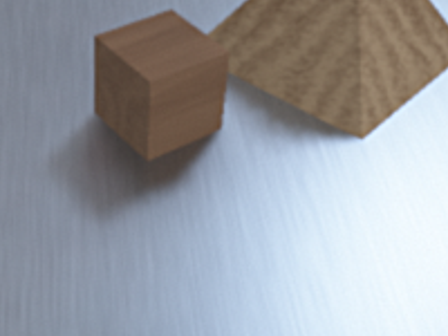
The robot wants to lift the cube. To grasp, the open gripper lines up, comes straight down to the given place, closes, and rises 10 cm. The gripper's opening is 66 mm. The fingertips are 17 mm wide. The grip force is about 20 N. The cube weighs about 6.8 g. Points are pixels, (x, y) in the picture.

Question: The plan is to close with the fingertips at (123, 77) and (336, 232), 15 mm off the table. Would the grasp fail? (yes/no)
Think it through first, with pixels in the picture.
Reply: Way in: a finger hits the cube at (152, 40).
Answer: yes
